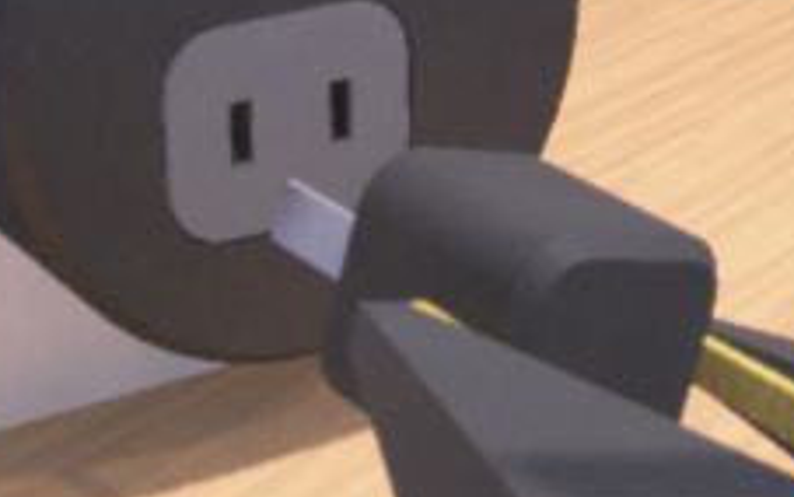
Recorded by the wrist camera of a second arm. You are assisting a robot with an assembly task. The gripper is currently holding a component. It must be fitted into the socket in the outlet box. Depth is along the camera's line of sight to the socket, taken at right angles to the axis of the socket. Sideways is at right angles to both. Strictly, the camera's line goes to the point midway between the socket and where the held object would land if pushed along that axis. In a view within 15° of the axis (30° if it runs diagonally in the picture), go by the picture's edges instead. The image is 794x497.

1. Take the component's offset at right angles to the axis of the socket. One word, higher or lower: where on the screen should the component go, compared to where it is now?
higher
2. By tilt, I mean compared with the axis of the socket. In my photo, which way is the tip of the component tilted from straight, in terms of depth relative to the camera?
Toward the camera
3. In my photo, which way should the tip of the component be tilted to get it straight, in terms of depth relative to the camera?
Away from the camera
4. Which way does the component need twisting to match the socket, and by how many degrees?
Counterclockwise, 17°
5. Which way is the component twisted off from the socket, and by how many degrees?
Clockwise, 17°
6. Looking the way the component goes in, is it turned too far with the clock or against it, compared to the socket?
With it
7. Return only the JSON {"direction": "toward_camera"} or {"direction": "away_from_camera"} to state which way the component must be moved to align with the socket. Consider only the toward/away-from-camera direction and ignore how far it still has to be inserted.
{"direction": "away_from_camera"}
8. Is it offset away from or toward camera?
Toward
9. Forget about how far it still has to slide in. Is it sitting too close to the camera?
Yes
